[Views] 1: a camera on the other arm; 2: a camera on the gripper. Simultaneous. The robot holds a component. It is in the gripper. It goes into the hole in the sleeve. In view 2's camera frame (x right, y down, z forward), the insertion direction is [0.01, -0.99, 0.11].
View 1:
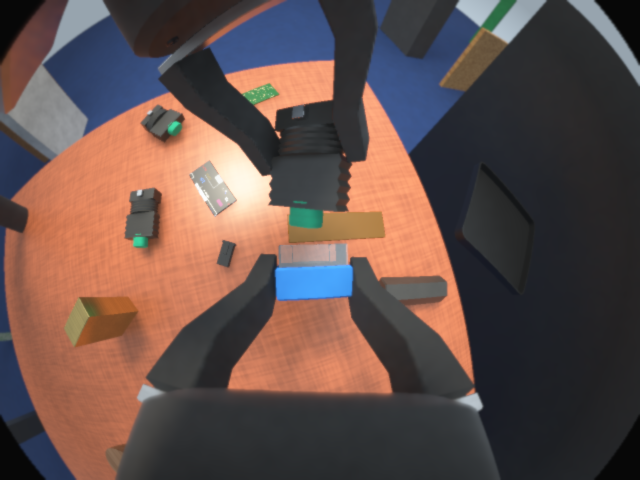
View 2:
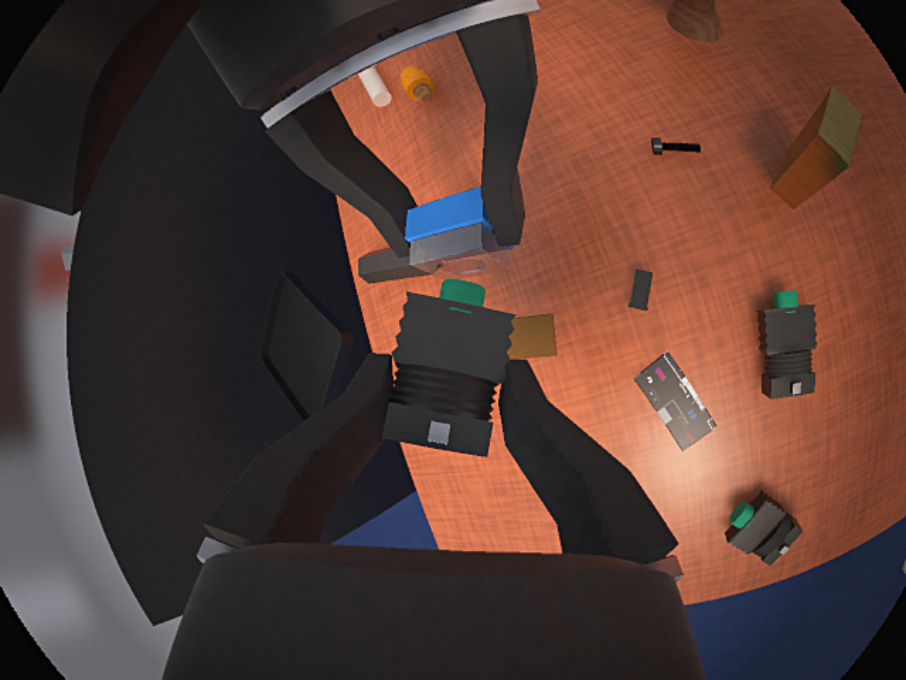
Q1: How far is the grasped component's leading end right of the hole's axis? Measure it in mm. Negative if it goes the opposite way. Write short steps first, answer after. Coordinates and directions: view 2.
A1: Tip at (463, 287), hole at (461, 267)
Gap along the axis ≈ 8.8 mm
Pushed straight in, it lands at (463, 264)
Its miss has a component of 2.1 px right
Scale that way ≈ 2.67 px/mm
Offset = 2.1 / 2.67 = 0.8 mm
Answer: 0.8
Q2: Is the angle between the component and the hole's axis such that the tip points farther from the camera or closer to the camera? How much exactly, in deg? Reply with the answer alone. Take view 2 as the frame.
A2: 10° farther
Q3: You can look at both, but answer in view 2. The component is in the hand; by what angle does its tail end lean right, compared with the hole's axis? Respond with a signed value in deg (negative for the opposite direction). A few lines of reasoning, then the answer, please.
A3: Tip at (463, 287)
50 mm back along its center line: (437, 426)
If it were straight, that would be at (463, 427)
The difference has a component of 25.1 px left
At about 2.96 px/mm, that's 25.1 / 2.96 = 8.5 mm
Its tail end leans asin(8.5 / 50) = 10° that way, so its tip points right
Answer: -10
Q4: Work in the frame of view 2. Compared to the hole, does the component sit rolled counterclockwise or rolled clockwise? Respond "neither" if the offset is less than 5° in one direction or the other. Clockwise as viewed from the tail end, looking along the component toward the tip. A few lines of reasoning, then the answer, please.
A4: Across its tip, its midline runs from (443, 282) to (484, 291)
Matched to the hole, that would run from (446, 288) to (482, 285)
So it's rolled about 37° clockwise
Answer: clockwise
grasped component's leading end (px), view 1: (305, 226)
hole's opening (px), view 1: (310, 244)
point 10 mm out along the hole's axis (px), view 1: (310, 223)
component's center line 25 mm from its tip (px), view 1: (308, 173)
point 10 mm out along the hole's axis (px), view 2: (461, 292)
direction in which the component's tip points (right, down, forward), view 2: [0.18, -0.95, 0.27]
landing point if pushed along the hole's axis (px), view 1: (306, 244)
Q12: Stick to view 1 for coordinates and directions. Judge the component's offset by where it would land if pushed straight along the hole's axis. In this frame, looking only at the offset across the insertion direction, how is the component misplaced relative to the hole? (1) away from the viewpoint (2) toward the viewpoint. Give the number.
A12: 2
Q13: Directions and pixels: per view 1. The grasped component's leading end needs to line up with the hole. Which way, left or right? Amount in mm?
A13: 2.2 mm right
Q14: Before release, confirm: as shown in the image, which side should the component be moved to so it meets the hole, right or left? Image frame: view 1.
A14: Right
